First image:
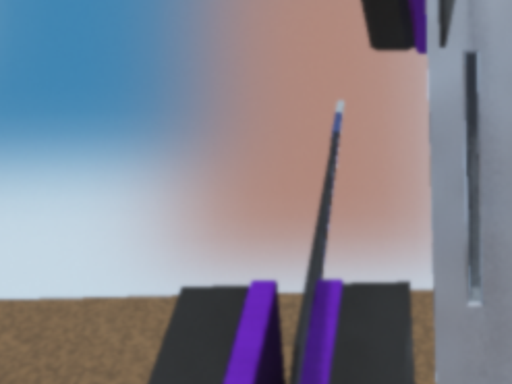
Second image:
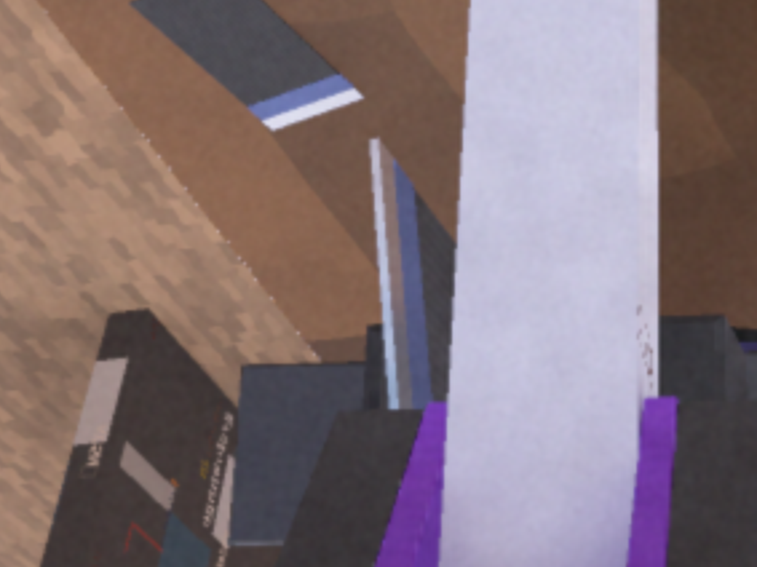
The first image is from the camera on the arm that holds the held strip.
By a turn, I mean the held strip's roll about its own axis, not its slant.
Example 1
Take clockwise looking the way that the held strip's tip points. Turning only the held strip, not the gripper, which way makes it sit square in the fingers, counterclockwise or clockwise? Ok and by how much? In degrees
Counterclockwise, 9°
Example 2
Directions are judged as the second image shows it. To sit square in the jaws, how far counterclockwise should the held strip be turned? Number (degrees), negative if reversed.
-9
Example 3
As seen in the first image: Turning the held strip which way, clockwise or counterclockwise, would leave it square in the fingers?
Counterclockwise
